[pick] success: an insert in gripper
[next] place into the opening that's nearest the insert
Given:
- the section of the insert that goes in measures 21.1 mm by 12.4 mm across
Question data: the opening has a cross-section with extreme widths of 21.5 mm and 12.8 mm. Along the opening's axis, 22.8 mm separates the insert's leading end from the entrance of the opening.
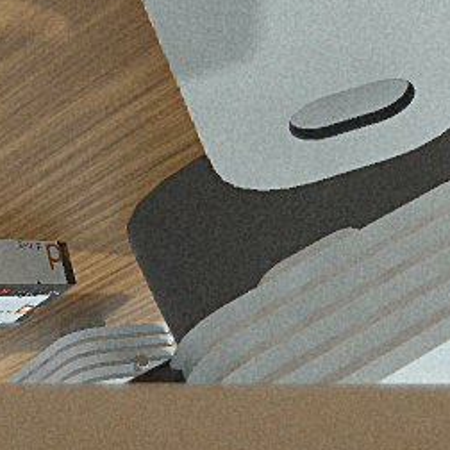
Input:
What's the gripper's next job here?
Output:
Swing the insert's rear end 15° left and 5° to the far side, pivoting on its leading end. Roll it 3° counterclockwise, as seen from its rear end. Shift the insert 15.1 mm right and 3.7 mm to the near side. Then slide it straight in.
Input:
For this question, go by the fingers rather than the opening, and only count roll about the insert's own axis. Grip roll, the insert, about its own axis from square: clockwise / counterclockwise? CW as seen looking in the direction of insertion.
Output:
counterclockwise
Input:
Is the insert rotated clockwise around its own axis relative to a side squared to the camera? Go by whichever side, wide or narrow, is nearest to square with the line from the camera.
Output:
yes
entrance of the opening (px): (352, 110)
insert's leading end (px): (309, 265)
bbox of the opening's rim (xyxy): [291, 80, 412, 139]
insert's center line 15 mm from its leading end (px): (358, 335)
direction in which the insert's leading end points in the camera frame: [-0.53, -0.77, 0.37]
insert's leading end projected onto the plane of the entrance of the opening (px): (272, 149)
